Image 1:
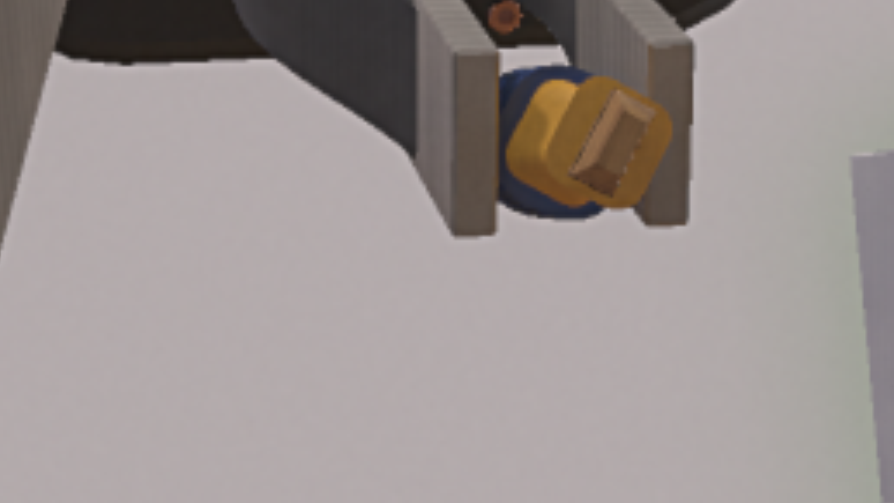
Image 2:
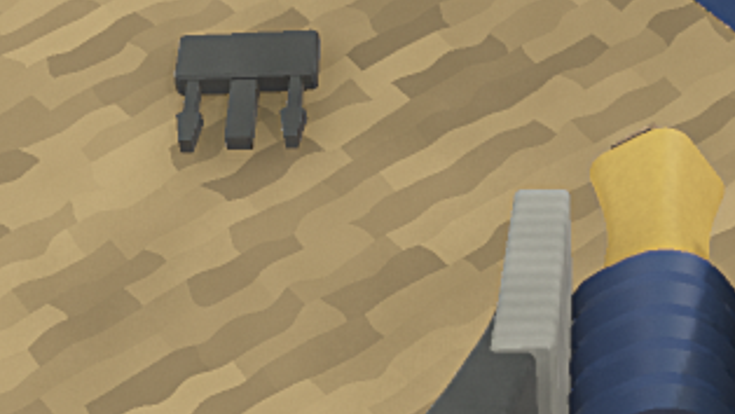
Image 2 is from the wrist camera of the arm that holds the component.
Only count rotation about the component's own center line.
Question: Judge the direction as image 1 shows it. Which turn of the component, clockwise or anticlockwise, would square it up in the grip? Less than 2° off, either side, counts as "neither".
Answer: anticlockwise
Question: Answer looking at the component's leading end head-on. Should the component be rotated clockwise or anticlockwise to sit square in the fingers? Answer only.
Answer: anticlockwise
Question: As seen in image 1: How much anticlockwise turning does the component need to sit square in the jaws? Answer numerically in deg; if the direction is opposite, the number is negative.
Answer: 31.1
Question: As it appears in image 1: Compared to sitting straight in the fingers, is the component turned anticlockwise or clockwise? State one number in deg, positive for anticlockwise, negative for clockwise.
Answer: -31.1
